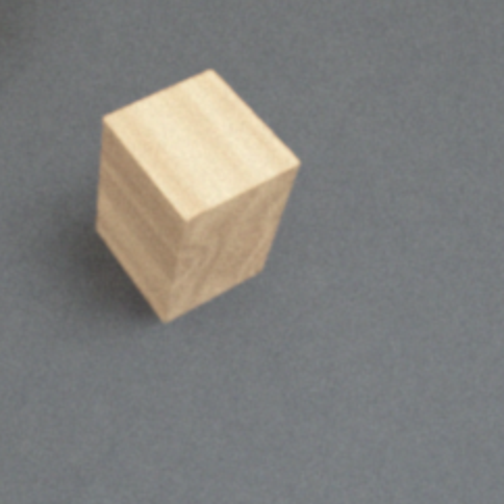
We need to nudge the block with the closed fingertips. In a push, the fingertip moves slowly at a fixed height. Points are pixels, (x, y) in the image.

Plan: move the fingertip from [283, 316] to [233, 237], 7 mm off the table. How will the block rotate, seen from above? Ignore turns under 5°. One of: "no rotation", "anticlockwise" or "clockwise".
anticlockwise
